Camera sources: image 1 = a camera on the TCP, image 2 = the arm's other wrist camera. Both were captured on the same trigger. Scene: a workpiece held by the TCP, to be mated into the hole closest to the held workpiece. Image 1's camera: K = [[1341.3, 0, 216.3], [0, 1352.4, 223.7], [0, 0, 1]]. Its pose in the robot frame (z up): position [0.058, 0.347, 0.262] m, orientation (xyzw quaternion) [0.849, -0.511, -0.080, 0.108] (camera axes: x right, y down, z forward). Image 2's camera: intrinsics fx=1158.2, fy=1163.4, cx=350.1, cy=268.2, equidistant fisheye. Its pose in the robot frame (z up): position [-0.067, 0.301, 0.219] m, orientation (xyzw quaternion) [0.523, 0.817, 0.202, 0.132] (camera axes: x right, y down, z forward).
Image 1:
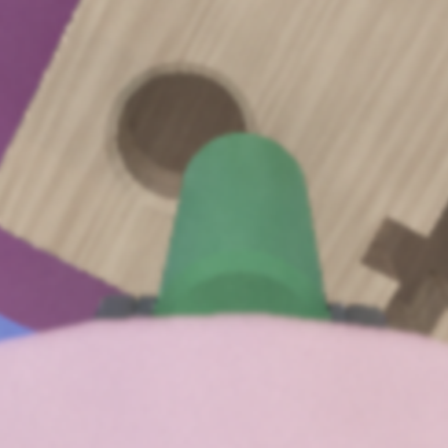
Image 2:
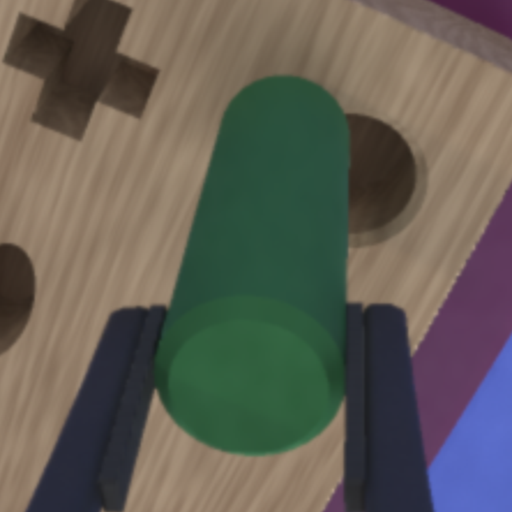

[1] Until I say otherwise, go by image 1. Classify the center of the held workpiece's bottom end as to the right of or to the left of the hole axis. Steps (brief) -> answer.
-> Leading end at (244, 193), hole at (181, 139)
Gap along the axis ≈ 0.3 mm
Pushed straight in, it lands at (244, 193)
Its miss has a component of 62.9 px to the right
Scale that way ≈ 5.59 px/mm
Offset = 62.9 / 5.59 = 11.3 mm
Answer: right
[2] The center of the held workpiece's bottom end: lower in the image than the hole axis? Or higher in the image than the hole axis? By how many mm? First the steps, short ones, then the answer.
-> Leading end at (244, 193), hole at (181, 139)
Gap along the axis ≈ 0.3 mm
Pushed straight in, it lands at (244, 193)
Its miss has a component of 53.5 px toward the bottom of the picture
Scale that way ≈ 5.5 px/mm
Offset = 53.5 / 5.5 = 9.7 mm
Answer: 9.7 mm lower
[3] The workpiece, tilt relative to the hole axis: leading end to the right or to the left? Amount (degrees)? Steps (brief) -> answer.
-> Leading end at (244, 193)
50 mm back along its center line: (242, 275)
If it were straight, that would be at (242, 278)
The difference has a component of 0.0 px to the right
At about 6.97 px/mm, that's 0.0 / 6.97 = 0.0 mm
Its rear end leans asin(0.0 / 50) = 0° that way
Answer: 0°
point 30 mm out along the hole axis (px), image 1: (171, 178)
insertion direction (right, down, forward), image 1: [0.03, -0.27, 0.96]
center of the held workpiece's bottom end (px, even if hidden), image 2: (284, 132)
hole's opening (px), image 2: (351, 179)
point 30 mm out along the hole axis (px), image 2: (350, 256)
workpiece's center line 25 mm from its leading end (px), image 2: (276, 192)
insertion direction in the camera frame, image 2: [0.00, -0.47, 0.88]
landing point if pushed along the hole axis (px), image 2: (285, 131)
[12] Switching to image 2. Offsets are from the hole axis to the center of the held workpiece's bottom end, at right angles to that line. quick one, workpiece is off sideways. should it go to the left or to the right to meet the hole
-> to the right
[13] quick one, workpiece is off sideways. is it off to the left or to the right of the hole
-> to the left
